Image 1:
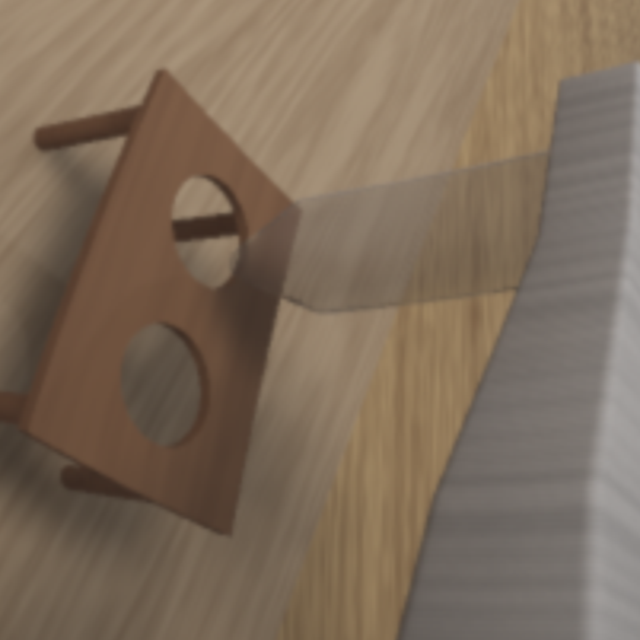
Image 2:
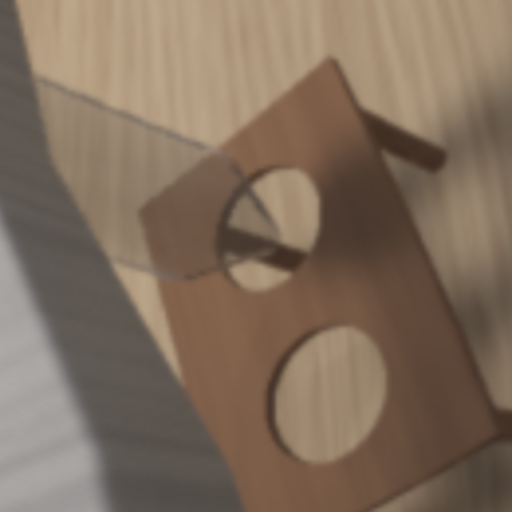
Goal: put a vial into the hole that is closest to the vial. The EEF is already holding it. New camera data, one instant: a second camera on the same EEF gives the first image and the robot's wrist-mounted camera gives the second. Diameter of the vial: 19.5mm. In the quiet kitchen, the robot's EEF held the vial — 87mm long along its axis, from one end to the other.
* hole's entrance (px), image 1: (212, 231)
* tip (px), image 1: (238, 265)
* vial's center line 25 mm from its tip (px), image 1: (354, 250)
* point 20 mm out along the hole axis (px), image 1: (299, 219)
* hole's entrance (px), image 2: (265, 227)
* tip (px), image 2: (268, 239)
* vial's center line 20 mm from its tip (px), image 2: (180, 210)
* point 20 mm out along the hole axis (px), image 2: (183, 197)
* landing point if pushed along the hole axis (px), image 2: (290, 247)
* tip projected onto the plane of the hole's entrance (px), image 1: (213, 267)

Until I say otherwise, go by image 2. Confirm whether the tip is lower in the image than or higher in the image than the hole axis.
lower

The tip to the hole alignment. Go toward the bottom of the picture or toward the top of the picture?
up

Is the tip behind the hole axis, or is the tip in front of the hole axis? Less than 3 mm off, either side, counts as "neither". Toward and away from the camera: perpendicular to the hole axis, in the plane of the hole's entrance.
in front

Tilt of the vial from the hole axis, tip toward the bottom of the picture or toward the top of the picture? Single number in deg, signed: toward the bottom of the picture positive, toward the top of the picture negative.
0

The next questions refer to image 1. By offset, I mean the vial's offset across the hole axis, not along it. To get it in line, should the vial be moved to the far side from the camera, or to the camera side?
To the far side from the camera, 1.2 mm.

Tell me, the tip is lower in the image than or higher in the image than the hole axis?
lower

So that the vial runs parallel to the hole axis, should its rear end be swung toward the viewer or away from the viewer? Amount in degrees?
1° away
